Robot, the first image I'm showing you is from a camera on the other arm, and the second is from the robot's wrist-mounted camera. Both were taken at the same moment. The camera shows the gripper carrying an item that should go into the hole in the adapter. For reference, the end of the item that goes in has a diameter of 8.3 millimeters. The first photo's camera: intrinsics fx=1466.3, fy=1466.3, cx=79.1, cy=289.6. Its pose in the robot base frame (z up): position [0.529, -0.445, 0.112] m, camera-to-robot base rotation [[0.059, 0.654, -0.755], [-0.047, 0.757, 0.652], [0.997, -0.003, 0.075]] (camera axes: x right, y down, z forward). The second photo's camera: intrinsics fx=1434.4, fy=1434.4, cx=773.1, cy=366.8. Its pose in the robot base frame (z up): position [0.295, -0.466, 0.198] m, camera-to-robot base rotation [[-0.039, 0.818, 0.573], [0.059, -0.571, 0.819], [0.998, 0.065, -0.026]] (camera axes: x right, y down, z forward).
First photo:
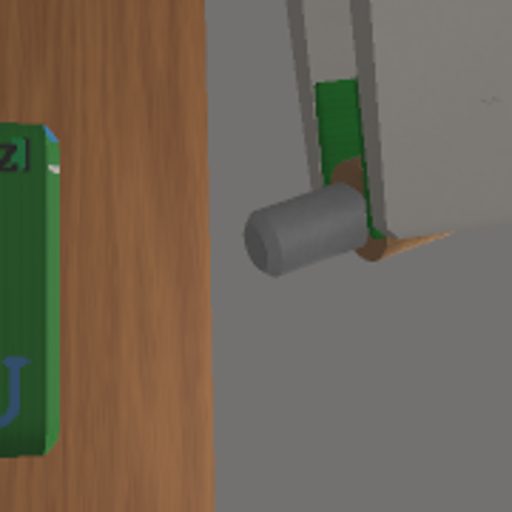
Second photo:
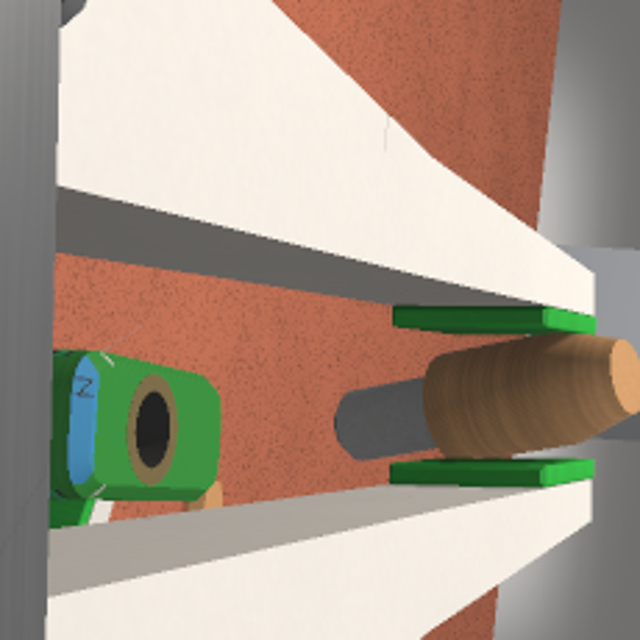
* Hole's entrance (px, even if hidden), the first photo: (53, 267)
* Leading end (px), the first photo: (255, 247)
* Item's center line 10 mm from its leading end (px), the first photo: (329, 221)
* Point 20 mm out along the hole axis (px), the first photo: (223, 267)
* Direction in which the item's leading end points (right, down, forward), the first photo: [-0.91, 0.31, -0.27]
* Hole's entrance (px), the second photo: (152, 429)
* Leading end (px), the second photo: (349, 427)
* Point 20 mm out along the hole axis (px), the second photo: (322, 432)
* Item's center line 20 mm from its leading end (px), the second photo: (500, 399)
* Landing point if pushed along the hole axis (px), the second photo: (144, 424)
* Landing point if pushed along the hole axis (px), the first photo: (52, 246)
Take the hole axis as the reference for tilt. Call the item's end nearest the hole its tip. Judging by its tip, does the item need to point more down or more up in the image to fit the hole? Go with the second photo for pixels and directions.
up
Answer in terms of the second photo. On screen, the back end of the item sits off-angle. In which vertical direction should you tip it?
Down
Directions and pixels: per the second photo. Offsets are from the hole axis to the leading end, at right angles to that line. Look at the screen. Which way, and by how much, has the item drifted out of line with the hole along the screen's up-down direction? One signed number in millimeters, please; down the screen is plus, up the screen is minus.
-0.6 mm
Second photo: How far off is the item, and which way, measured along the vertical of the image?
0.6 mm toward the top
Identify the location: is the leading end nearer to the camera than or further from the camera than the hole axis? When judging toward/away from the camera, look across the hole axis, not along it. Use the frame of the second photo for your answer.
Nearer
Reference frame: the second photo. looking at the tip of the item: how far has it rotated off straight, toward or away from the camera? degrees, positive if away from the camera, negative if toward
+18.1°
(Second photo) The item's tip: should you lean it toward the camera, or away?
toward
